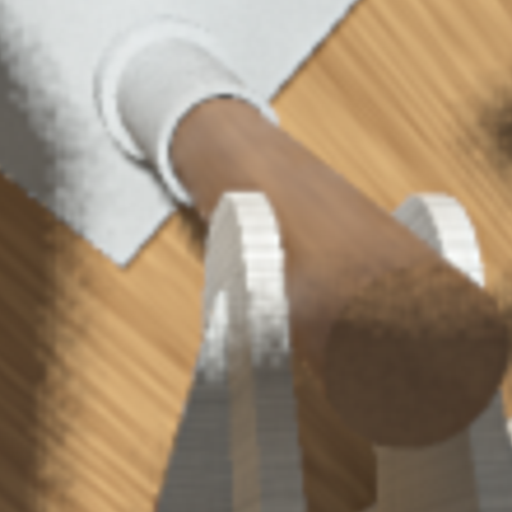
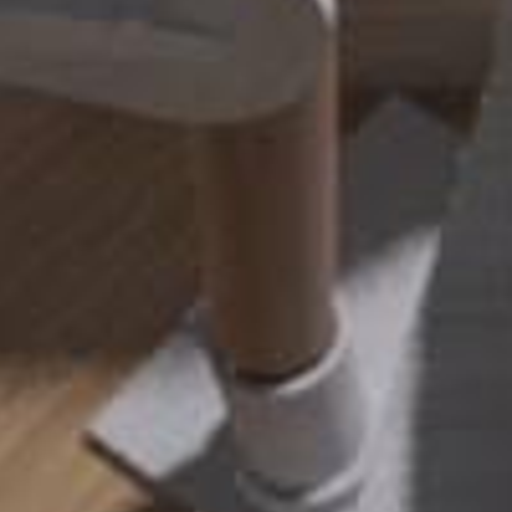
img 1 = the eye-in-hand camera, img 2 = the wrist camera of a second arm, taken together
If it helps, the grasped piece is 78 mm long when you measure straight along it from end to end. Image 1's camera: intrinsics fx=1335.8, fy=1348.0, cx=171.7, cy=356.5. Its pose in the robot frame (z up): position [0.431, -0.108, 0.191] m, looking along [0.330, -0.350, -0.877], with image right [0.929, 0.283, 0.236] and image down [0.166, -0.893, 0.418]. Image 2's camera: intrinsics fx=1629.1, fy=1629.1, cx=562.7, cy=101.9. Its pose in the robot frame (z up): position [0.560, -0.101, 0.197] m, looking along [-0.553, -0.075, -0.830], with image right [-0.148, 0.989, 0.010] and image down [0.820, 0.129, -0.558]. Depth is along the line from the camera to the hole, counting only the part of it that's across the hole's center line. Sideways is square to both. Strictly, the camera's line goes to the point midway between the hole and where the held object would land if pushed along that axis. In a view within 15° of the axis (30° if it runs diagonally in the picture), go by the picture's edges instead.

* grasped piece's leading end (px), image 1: (223, 152)
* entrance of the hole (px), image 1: (220, 148)
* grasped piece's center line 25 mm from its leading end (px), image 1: (264, 195)
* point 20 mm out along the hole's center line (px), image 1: (268, 199)
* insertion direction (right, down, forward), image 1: [-0.24, -0.42, 0.88]
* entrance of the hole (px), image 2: (275, 327)
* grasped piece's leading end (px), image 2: (272, 321)
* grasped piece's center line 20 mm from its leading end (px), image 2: (266, 211)
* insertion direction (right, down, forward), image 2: [-0.01, 0.56, 0.83]
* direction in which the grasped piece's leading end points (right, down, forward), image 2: [-0.10, 0.65, 0.75]
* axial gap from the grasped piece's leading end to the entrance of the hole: 1.5 mm
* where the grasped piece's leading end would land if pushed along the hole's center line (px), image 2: (274, 327)
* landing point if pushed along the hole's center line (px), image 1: (220, 149)
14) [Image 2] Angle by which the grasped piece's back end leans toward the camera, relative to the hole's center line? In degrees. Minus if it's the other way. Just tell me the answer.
-4.4
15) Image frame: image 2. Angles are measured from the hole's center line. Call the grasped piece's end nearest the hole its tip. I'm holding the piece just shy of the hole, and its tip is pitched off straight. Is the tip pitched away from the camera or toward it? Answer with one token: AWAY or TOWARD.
TOWARD
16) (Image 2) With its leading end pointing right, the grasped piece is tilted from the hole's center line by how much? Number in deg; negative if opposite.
-7.5
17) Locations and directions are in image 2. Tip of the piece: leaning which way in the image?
Left
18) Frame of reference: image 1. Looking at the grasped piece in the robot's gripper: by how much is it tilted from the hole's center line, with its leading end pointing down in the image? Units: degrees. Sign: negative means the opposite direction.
6.4
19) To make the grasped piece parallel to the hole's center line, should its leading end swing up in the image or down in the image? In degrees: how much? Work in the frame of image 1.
6.4° up
